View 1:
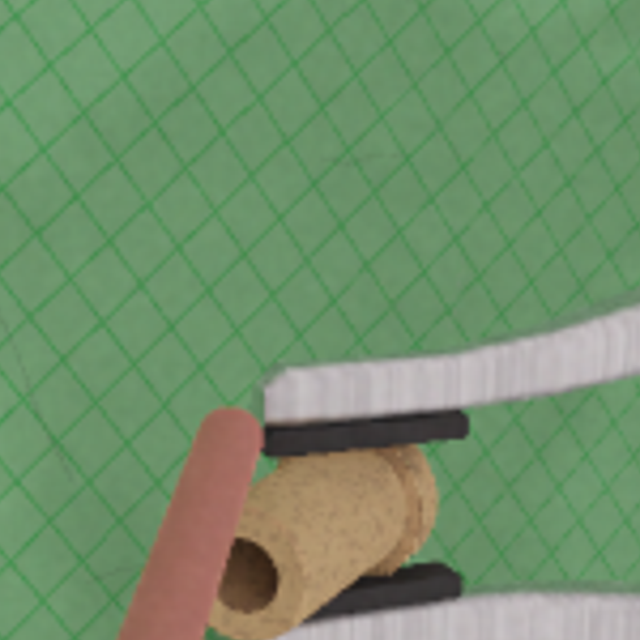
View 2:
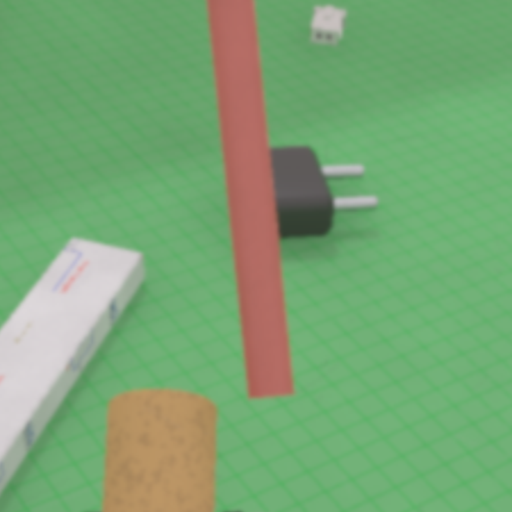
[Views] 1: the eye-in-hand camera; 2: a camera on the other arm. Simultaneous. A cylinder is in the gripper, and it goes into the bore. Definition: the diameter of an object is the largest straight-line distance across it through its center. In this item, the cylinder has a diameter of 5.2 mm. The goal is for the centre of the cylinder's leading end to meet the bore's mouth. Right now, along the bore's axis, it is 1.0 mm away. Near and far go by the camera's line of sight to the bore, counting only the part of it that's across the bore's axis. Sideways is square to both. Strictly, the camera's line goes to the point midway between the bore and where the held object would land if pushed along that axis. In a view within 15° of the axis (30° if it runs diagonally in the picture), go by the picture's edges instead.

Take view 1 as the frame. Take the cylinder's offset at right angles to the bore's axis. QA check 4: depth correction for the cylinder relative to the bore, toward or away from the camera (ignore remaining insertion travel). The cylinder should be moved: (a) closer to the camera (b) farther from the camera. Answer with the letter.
b

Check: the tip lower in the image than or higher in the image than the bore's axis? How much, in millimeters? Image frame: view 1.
Higher, 10 mm

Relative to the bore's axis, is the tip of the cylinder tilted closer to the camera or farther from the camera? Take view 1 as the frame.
Farther

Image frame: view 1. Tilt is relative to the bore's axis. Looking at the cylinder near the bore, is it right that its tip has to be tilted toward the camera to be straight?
Yes

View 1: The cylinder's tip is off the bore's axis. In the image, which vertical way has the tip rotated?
Up

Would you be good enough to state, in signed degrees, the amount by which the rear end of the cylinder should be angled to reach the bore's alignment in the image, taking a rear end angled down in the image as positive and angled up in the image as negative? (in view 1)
-15°
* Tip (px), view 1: [230, 437]
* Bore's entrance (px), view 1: [242, 575]
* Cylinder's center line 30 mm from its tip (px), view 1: [175, 595]
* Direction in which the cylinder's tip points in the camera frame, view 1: [0.00, -0.39, 0.92]
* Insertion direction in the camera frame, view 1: [0.32, -0.27, 0.91]
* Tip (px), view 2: [271, 396]
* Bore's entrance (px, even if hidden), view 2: [163, 403]
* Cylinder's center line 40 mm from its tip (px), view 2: [233, 32]
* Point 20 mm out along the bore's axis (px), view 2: [169, 237]
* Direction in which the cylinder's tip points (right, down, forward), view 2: [0.10, 0.99, 0.06]
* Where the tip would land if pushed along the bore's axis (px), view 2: [271, 404]
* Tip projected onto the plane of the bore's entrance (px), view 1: [235, 434]

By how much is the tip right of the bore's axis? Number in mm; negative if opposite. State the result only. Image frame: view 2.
12

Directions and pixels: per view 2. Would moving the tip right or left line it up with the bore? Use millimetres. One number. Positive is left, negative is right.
12
